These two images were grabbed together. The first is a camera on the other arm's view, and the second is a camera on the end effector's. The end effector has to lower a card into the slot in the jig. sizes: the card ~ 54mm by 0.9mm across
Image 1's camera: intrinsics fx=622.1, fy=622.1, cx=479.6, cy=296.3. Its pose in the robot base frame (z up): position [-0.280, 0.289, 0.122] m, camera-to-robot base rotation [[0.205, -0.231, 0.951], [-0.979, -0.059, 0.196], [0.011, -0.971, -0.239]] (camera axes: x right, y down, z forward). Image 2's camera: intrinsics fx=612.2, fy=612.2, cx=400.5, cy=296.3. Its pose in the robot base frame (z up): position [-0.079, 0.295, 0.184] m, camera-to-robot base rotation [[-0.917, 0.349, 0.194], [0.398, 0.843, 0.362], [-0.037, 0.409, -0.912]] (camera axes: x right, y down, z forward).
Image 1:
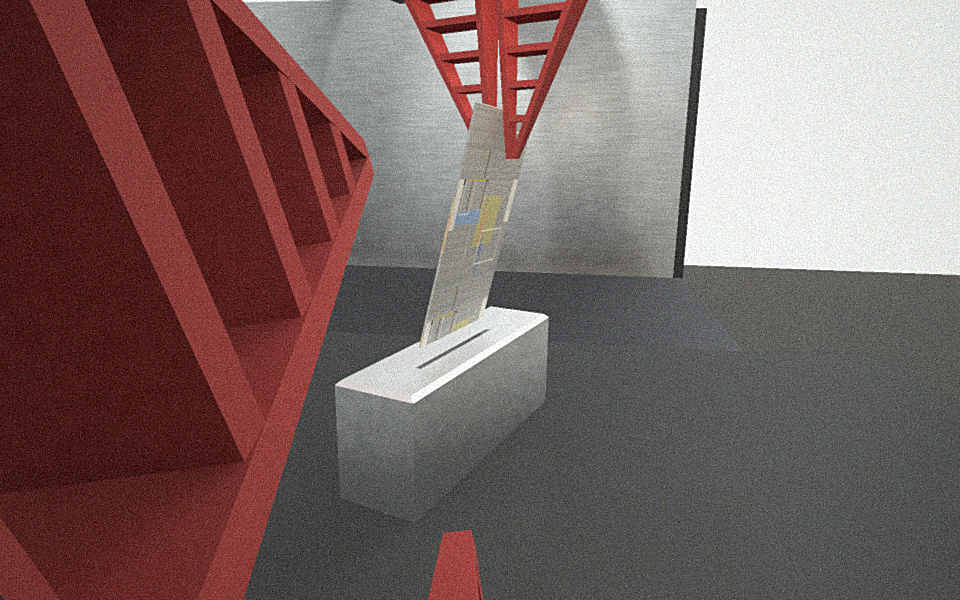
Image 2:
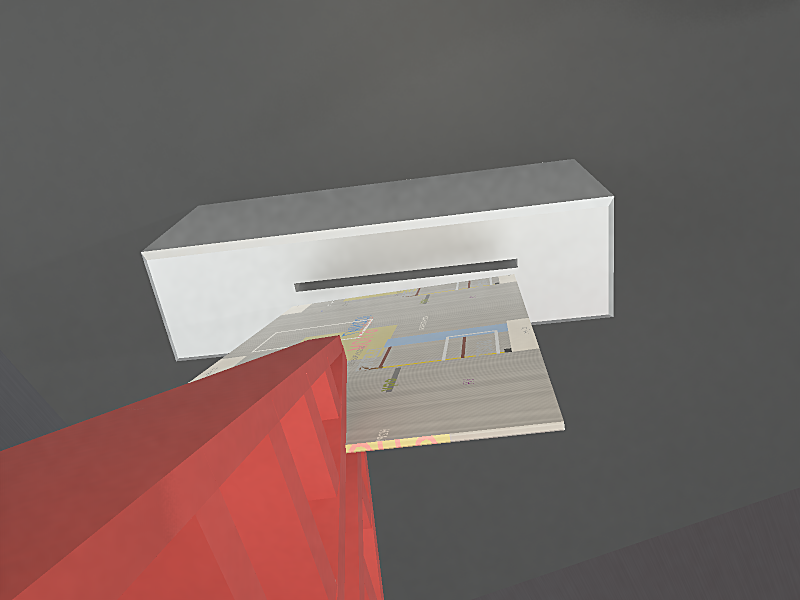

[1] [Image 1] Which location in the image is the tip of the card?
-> [453, 331]
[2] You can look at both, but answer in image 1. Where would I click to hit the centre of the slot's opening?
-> [456, 347]
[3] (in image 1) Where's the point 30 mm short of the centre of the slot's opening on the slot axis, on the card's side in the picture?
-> [456, 272]
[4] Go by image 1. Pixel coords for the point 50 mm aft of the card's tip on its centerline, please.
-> [483, 208]
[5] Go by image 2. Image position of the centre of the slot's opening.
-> [404, 275]
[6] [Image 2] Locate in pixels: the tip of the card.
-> [400, 292]
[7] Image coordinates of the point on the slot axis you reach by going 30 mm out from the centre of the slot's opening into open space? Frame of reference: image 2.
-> [399, 331]
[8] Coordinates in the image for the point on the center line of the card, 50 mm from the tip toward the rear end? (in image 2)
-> [361, 353]
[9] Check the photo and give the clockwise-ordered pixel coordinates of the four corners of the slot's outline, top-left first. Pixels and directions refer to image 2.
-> [294, 283], [517, 258], [517, 267], [296, 292]
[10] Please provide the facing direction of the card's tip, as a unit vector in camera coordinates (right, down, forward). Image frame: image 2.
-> [0.12, -0.20, 0.97]
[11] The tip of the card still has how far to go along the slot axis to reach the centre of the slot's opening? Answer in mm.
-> 6.0 mm
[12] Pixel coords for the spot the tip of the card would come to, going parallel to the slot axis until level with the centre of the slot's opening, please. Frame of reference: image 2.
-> [401, 282]
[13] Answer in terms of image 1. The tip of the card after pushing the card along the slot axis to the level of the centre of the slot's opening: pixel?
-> [453, 345]
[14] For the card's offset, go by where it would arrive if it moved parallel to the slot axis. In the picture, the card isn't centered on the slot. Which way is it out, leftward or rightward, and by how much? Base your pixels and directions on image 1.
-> Leftward, 1.1 mm
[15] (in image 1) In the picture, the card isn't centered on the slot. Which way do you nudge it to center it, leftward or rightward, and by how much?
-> Rightward, 1.1 mm
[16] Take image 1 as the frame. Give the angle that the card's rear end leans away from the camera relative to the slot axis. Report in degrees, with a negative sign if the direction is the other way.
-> -4
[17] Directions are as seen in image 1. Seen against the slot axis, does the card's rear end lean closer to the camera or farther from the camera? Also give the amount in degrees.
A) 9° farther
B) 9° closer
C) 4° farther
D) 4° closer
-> D
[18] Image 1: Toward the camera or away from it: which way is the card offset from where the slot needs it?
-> Away
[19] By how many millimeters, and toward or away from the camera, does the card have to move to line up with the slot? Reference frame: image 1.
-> 1.6 mm toward the camera.
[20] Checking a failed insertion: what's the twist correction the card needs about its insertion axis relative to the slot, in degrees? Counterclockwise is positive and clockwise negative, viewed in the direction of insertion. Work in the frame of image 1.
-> -3°
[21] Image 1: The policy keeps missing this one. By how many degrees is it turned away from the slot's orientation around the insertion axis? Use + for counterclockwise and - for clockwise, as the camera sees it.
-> 3°
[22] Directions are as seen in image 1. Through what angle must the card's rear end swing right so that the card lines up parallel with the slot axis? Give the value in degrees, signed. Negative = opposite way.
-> -13
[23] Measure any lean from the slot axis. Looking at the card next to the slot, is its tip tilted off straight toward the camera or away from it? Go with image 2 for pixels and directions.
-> Its tip is tilted off away from the camera.
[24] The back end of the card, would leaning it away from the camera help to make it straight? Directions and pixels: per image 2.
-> Yes
